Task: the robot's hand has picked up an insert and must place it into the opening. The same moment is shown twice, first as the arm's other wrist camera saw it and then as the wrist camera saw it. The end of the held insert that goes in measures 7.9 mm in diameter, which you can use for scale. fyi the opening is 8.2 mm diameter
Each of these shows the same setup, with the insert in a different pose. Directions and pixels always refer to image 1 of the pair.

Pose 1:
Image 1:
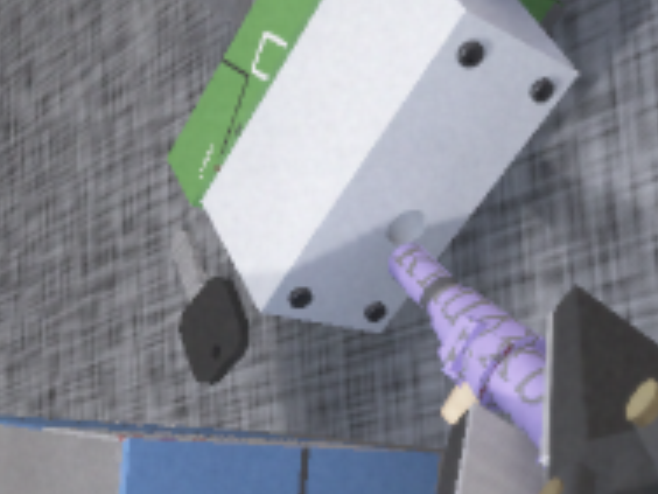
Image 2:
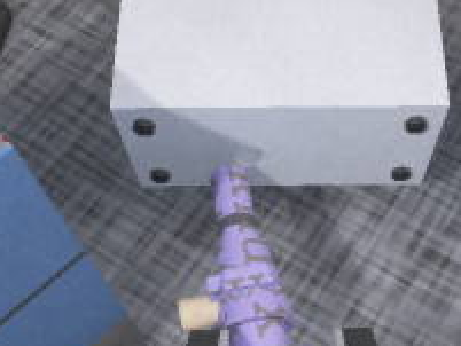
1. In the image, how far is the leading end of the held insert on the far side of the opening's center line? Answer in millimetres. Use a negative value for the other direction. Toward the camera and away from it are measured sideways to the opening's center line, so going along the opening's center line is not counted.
2.8
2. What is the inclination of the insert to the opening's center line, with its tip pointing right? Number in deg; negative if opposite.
-8.7

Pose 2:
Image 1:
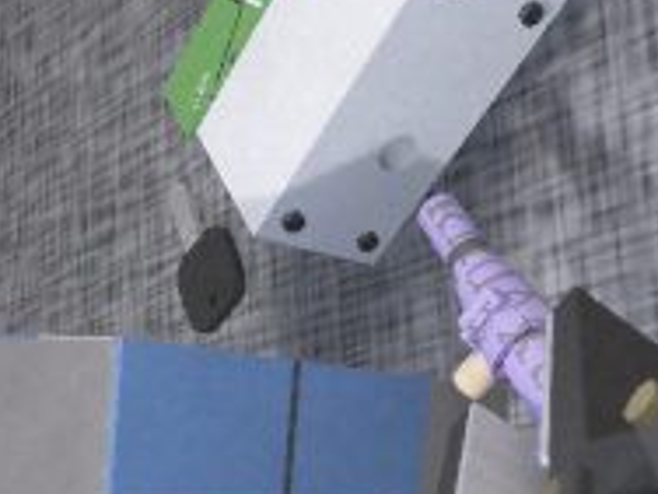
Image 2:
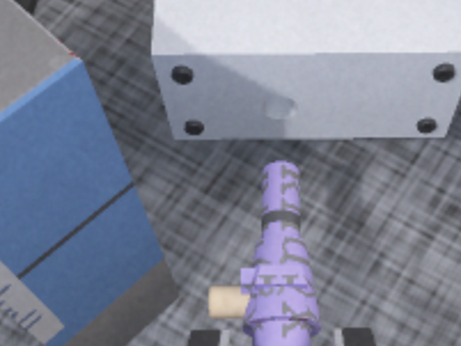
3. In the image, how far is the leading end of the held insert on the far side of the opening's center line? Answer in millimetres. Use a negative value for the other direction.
0.0
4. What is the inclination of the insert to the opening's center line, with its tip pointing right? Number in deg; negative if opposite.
0.0

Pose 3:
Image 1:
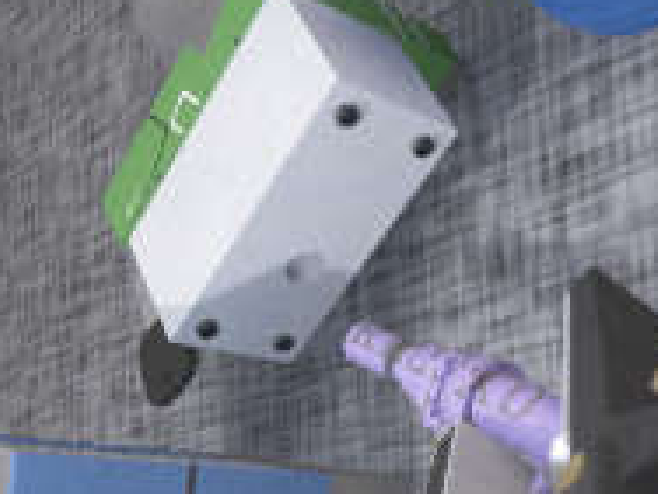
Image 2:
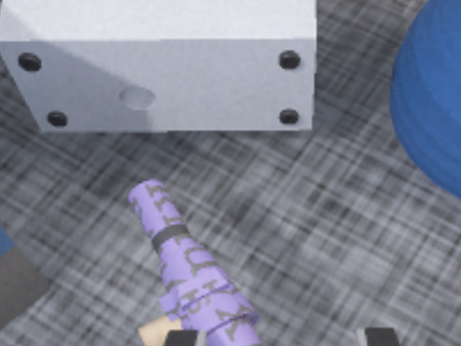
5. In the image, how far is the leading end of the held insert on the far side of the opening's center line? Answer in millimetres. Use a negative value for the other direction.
-2.4
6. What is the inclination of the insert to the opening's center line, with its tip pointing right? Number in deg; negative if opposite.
-25.0
